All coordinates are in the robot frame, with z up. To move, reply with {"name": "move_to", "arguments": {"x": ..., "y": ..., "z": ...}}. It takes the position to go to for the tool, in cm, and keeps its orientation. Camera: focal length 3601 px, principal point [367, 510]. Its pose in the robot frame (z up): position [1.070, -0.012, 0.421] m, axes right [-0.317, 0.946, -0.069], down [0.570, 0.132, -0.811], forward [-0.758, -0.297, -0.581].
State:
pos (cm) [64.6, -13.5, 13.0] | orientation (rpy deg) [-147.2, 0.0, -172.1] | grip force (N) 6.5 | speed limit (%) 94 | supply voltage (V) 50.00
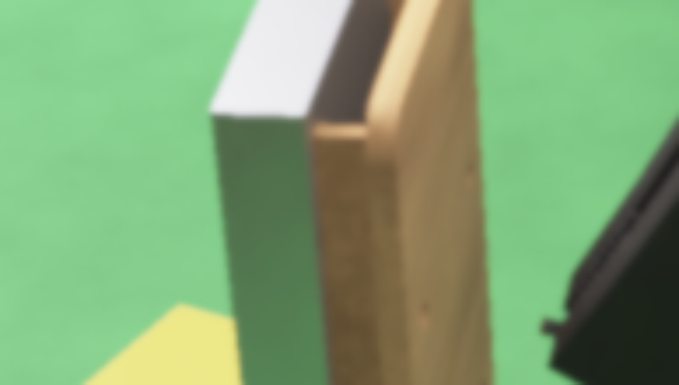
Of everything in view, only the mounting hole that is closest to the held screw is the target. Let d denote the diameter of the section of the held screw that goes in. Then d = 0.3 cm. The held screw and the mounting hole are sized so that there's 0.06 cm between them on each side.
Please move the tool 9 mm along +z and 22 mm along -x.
{"name": "move_to", "arguments": {"x": 62.4, "y": -13.5, "z": 13.9}}
